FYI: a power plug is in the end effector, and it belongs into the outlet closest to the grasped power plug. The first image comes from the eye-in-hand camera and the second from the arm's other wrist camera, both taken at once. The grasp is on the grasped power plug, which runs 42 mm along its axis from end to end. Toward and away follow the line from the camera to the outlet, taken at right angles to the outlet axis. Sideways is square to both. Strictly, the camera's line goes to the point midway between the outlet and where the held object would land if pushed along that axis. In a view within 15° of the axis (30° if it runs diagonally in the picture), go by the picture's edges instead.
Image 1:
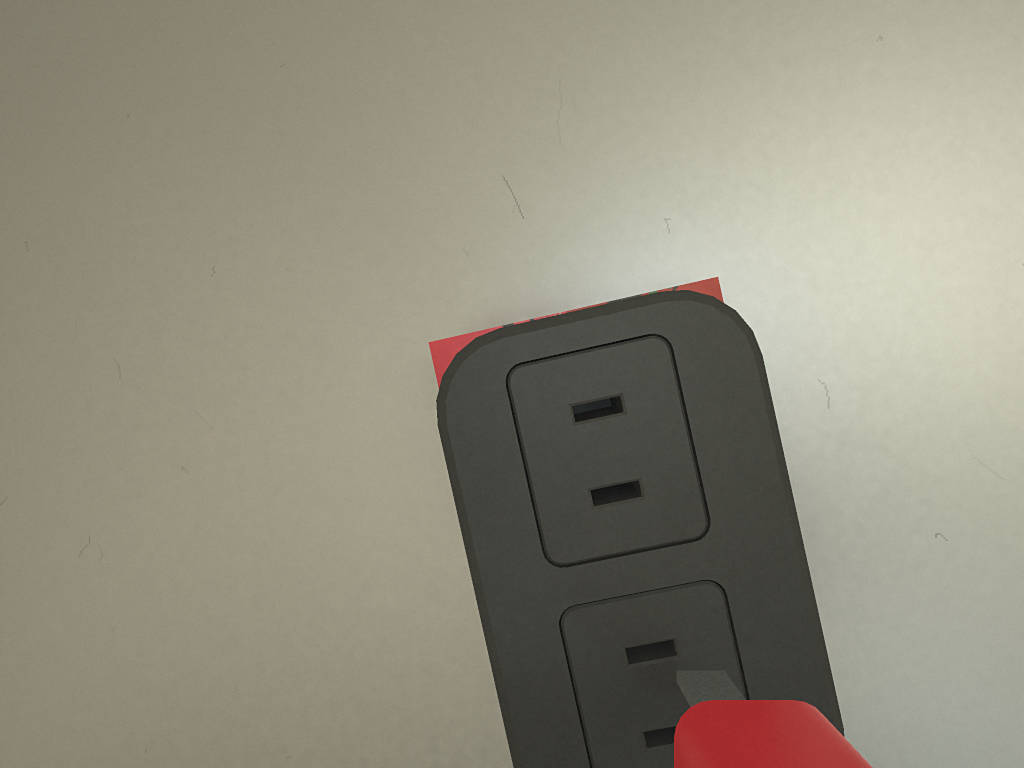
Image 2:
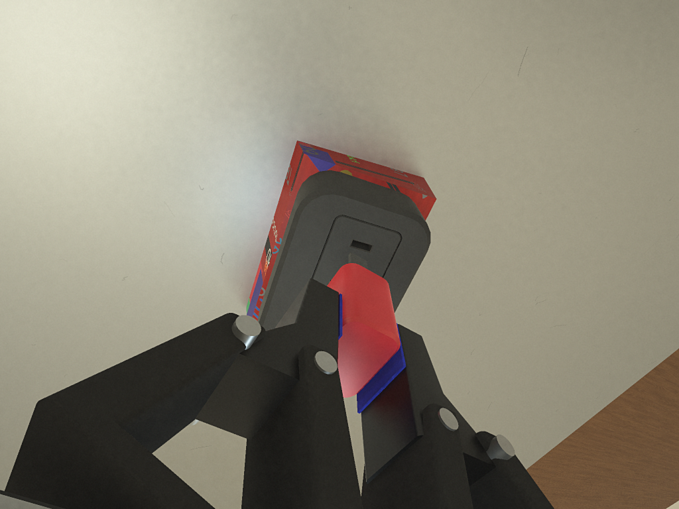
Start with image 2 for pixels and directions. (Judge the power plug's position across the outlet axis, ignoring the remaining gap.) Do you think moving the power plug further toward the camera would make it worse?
Yes
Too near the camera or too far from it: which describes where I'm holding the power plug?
Too near the camera.
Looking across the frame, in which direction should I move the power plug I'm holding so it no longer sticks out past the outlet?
To the right.
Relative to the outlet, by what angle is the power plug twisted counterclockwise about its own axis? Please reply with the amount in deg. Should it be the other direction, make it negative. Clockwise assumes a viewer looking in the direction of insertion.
-12
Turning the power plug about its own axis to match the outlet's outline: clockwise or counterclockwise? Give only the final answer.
Counterclockwise
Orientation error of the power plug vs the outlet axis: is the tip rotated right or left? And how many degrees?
3° right
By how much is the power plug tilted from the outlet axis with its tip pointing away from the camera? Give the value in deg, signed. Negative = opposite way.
1
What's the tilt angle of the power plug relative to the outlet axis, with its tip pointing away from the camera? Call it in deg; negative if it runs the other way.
1
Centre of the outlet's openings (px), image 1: [660, 695]
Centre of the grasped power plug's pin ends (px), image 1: [699, 722]
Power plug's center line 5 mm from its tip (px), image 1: [712, 746]
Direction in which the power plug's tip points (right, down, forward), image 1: [0.00, 0.00, 1.00]
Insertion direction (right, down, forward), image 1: [0.06, -0.02, 1.00]
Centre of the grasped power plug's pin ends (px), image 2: [347, 271]
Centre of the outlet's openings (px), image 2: [355, 261]
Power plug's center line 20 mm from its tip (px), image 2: [348, 307]
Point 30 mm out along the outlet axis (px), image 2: [364, 314]
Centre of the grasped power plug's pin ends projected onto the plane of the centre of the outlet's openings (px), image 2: [345, 259]
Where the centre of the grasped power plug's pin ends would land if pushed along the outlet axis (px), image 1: [684, 688]
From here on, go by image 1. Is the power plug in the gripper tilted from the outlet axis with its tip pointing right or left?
Left
